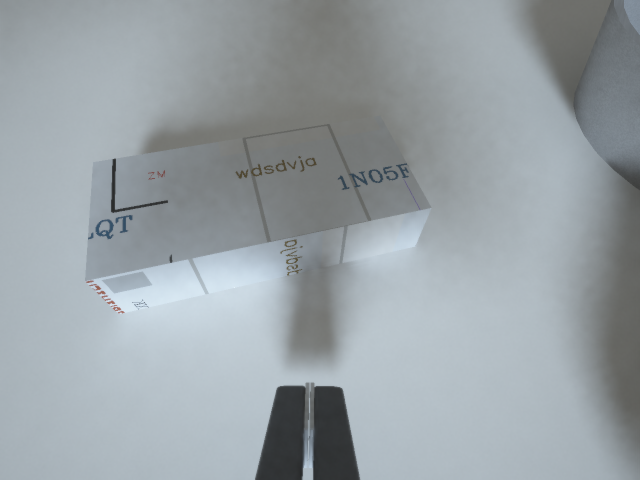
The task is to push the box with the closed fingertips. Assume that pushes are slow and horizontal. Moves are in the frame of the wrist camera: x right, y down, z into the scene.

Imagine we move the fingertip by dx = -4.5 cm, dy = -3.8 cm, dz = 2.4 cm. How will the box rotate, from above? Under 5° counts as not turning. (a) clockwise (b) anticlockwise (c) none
a

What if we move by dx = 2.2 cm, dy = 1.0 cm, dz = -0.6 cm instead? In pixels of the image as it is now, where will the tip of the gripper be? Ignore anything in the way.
[408, 454]
